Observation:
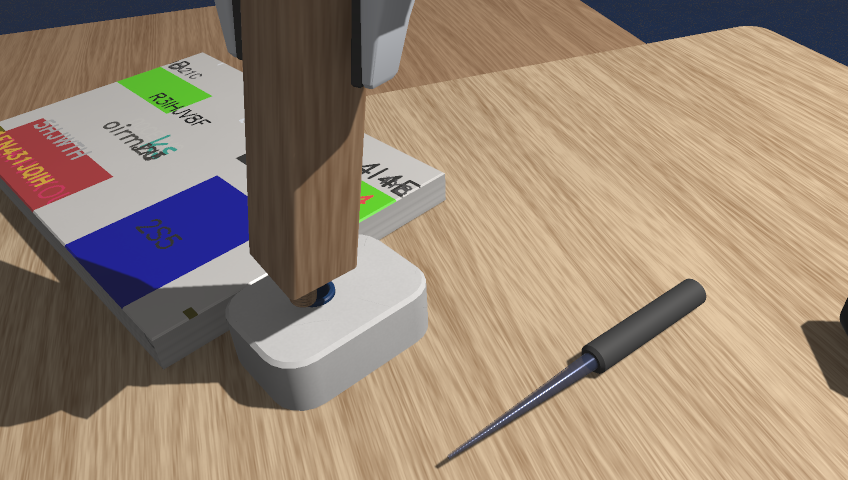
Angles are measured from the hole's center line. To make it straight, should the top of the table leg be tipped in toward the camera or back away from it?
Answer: It should be tipped 10 degrees back away from the camera.
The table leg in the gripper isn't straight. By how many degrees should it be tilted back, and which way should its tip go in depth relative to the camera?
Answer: 10°, tip toward the camera
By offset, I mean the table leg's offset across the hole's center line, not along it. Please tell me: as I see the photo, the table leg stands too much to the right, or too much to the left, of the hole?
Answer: Too much to the left
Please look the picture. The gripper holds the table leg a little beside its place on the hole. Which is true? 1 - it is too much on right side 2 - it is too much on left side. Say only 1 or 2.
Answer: 2
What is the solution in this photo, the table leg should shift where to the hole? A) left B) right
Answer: B
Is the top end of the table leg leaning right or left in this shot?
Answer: Right.
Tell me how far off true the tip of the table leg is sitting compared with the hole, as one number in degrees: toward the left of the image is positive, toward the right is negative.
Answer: 8°
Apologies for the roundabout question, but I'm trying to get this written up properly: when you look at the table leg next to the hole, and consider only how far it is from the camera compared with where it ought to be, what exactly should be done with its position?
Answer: Move it farther from the camera
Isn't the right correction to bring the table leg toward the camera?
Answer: No
